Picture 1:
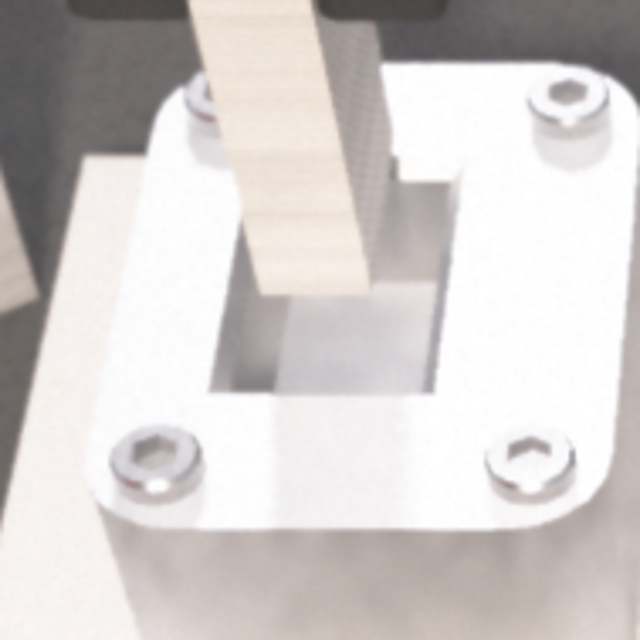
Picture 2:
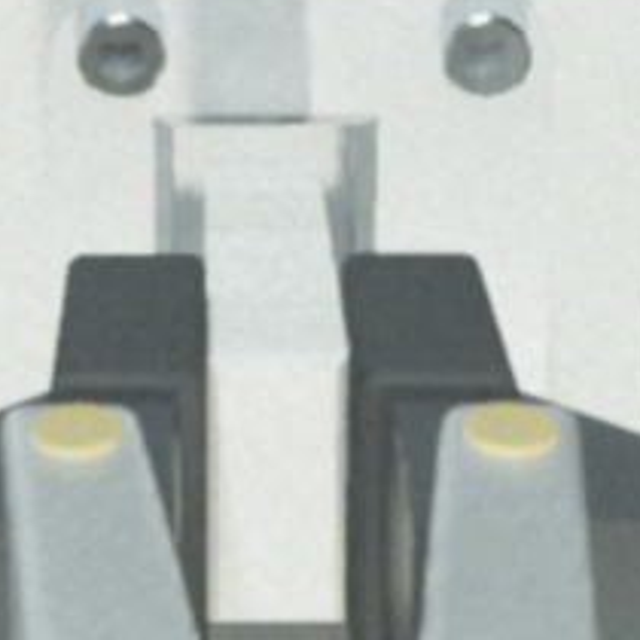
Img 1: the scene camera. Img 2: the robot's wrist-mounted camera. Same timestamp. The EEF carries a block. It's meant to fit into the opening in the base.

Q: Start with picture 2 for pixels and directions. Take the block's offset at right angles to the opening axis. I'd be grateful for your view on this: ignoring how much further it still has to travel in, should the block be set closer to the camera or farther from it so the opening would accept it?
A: farther
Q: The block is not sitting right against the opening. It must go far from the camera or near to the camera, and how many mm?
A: Far from the camera, by 2.5 mm.
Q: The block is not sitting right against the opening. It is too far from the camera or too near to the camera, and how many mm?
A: Too near to the camera, by 2.5 mm.
